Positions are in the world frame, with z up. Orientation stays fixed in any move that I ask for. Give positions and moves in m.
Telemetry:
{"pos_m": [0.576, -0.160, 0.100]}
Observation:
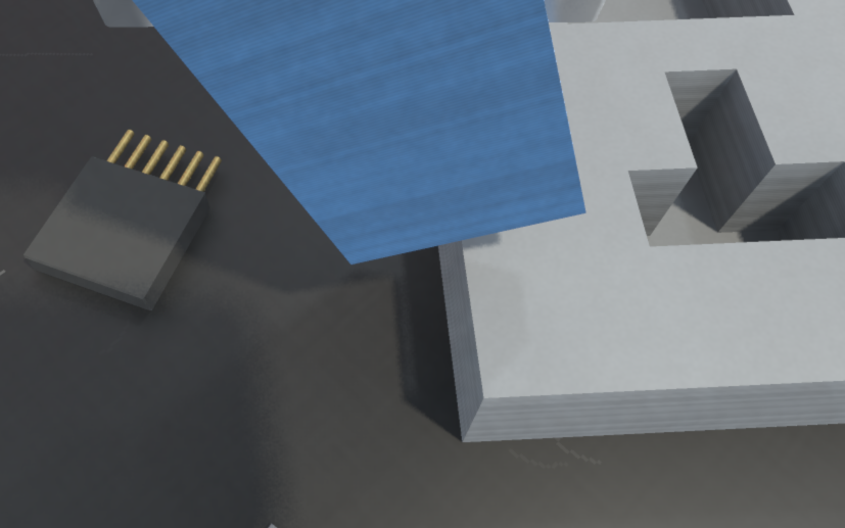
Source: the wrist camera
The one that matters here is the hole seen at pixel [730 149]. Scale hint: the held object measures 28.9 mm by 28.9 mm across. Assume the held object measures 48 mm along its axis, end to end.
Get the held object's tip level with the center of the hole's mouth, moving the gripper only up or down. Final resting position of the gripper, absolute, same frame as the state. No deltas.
[0.576, -0.160, 0.091]
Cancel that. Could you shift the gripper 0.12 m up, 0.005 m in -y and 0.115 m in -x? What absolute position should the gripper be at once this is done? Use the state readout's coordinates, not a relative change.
[0.461, -0.165, 0.220]
